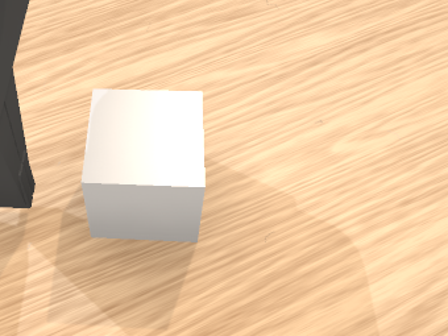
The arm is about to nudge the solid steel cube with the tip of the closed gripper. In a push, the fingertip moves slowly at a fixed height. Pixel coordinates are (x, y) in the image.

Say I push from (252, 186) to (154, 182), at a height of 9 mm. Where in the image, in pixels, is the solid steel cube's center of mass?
(145, 165)

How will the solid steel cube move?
It slides along with almost no turn.
